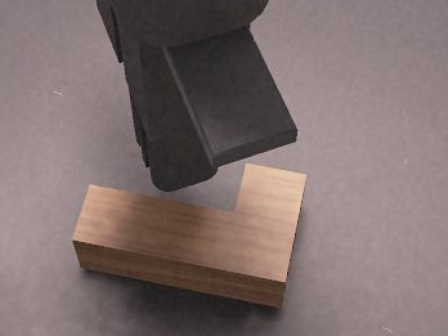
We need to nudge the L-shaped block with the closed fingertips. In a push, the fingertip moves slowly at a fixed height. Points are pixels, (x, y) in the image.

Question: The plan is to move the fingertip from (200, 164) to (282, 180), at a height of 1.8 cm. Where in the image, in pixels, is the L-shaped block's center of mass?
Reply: (204, 238)

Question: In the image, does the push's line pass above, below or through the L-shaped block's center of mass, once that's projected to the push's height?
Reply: Above it

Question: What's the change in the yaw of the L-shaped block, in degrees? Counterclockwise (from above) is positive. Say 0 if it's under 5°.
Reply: -35
